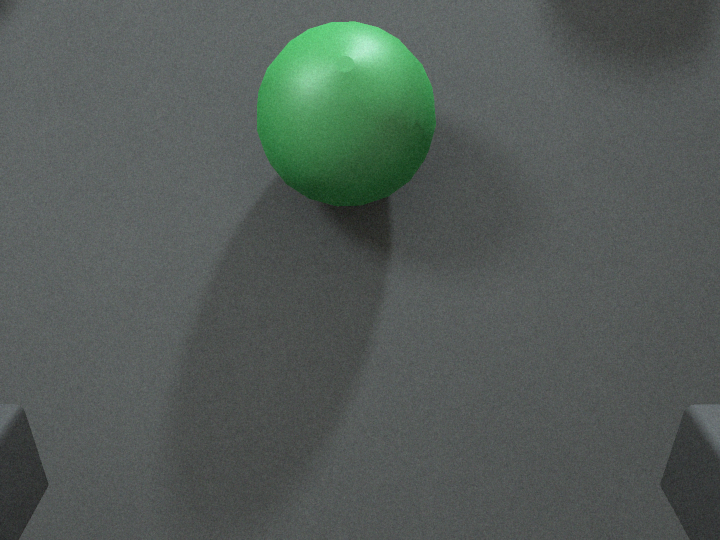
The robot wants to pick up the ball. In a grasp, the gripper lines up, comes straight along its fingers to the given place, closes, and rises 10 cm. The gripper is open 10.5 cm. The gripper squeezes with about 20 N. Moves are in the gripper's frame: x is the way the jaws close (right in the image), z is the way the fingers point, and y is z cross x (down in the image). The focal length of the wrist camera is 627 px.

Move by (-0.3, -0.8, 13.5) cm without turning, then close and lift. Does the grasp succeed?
No.

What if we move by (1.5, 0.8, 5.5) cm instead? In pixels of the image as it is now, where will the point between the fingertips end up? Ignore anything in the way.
(415, 311)

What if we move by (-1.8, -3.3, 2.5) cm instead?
(253, 203)

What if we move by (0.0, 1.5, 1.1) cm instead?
(355, 459)

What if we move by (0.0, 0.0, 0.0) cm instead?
(357, 446)

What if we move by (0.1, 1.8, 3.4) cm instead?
(358, 396)

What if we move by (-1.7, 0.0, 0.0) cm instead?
(249, 446)

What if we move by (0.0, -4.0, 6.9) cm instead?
(356, 101)

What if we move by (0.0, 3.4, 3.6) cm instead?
(355, 443)
